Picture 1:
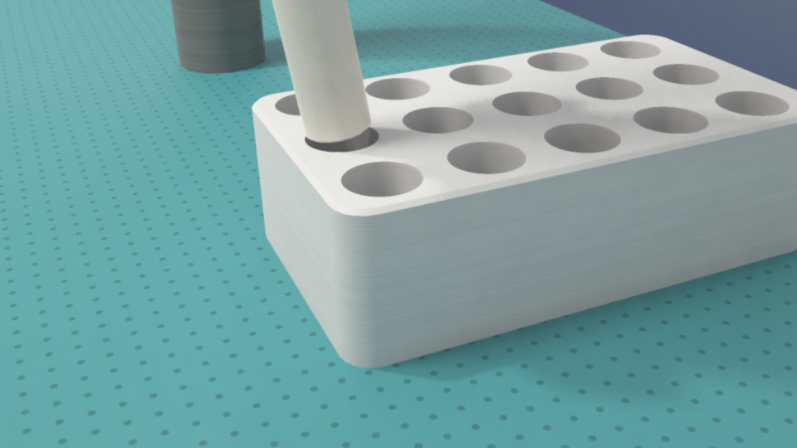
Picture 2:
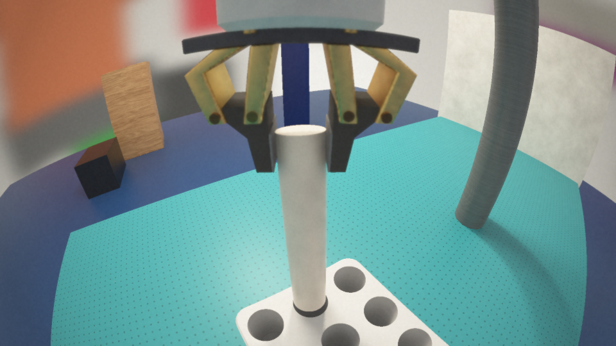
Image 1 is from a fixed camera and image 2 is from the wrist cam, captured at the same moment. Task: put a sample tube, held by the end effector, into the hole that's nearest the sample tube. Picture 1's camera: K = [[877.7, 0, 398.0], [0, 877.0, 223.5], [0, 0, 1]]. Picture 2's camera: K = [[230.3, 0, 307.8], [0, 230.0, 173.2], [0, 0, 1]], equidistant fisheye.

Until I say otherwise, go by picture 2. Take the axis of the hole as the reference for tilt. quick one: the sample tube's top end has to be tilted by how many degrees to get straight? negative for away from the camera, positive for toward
+9°
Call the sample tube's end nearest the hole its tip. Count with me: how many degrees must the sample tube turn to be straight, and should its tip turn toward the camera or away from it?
9 degrees, away from the camera.
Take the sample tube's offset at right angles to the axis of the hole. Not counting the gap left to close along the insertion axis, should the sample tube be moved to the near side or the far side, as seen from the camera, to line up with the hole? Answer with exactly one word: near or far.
near
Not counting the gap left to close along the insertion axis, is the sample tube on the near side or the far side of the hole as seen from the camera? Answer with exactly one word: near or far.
far
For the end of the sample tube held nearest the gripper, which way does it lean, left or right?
left
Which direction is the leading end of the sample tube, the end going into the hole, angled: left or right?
right
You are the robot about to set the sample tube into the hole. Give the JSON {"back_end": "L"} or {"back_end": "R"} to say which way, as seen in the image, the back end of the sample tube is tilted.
{"back_end": "L"}
